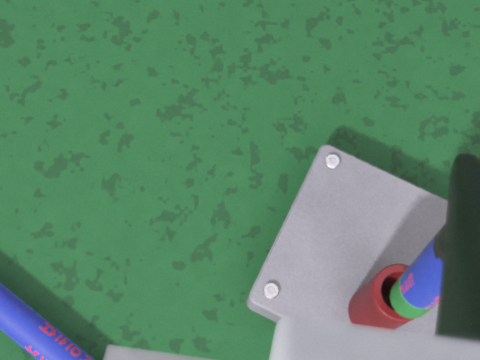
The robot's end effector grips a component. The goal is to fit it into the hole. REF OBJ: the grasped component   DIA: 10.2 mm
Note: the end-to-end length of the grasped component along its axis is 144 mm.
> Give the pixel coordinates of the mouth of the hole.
(401, 291)

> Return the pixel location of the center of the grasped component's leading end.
(409, 298)

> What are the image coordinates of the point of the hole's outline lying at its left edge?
(381, 291)

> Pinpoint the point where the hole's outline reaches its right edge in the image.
(421, 292)

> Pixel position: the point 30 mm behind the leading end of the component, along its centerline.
(437, 271)

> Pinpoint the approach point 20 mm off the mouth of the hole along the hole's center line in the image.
(423, 276)

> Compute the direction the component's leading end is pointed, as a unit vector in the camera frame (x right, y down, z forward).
[0.02, 0.36, 0.93]

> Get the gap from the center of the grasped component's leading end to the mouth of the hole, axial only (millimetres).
9 mm

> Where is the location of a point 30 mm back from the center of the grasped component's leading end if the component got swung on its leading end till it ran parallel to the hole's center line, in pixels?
(448, 273)

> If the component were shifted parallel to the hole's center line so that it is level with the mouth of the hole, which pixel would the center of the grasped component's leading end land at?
(400, 304)

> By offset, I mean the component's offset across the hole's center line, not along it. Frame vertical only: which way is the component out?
Toward the bottom

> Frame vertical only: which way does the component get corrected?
Toward the top

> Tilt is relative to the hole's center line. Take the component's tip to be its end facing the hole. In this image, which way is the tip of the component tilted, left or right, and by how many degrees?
Right, 4 degrees

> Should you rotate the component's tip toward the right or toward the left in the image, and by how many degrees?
Toward the left, 4°

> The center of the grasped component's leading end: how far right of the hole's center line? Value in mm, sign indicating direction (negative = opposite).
0

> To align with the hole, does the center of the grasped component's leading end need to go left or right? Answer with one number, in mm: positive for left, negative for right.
0
